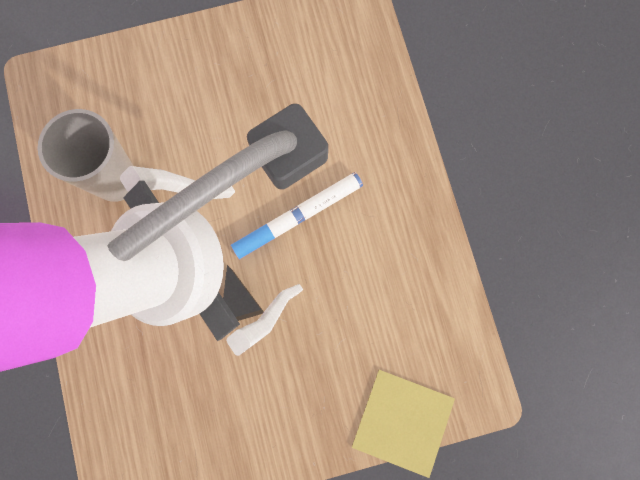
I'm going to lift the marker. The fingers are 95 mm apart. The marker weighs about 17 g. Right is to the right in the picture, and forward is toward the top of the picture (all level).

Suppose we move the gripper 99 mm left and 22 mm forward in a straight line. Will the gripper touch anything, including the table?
Yes
